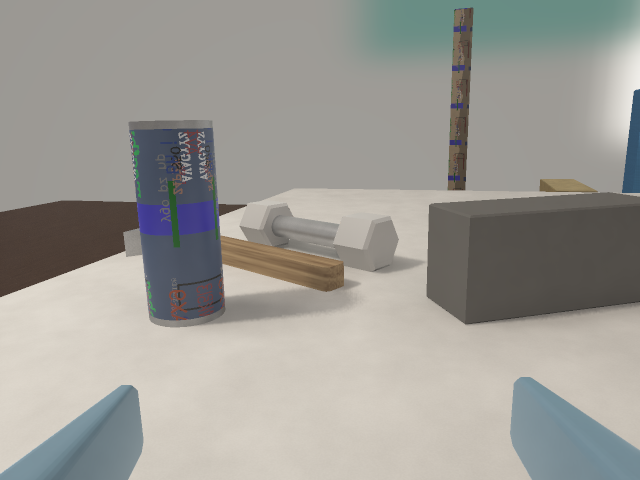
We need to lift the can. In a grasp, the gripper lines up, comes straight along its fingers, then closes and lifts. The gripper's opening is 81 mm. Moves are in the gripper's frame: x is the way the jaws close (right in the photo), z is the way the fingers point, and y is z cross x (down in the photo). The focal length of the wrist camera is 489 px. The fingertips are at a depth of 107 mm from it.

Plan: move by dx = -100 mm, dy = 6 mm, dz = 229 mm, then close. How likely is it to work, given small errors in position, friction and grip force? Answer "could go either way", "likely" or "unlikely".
likely

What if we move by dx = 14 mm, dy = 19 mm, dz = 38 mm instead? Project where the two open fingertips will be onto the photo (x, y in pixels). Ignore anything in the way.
(236, 397) and (503, 392)

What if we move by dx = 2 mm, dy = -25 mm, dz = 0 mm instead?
(136, 306) and (528, 298)
